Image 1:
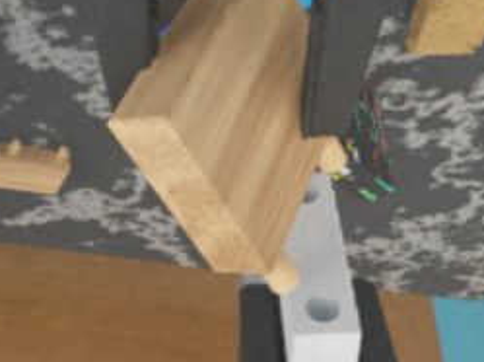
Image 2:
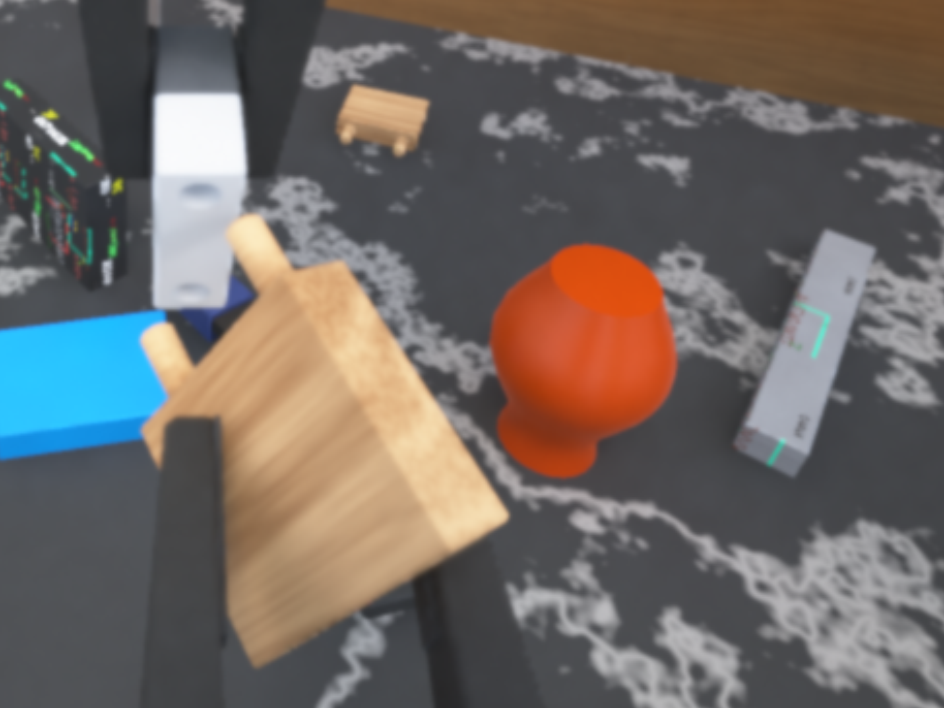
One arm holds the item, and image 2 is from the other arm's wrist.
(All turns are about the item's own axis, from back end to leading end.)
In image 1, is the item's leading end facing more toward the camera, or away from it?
Away

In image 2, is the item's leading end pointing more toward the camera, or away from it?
Away

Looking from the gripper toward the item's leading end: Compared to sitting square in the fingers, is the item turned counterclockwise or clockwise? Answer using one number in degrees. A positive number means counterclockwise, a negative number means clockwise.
-28

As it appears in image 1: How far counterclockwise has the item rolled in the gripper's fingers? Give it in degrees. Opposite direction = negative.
-28
